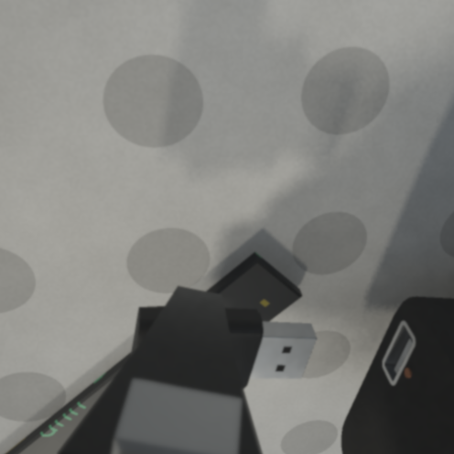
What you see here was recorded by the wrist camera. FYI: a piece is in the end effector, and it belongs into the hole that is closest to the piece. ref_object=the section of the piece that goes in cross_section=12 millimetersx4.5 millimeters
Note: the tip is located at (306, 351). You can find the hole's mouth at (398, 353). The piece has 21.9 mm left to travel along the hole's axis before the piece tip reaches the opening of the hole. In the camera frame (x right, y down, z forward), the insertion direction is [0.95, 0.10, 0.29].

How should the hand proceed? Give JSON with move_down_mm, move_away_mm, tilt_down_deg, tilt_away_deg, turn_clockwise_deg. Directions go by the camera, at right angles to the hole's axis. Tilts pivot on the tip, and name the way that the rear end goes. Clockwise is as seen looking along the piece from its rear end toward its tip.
{"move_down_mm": 0.0, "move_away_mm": 0.0, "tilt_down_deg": 0, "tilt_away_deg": 0, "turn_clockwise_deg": 0}
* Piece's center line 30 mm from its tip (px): (162, 348)
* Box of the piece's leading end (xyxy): [296, 322, 317, 379]
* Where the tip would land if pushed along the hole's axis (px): (398, 353)
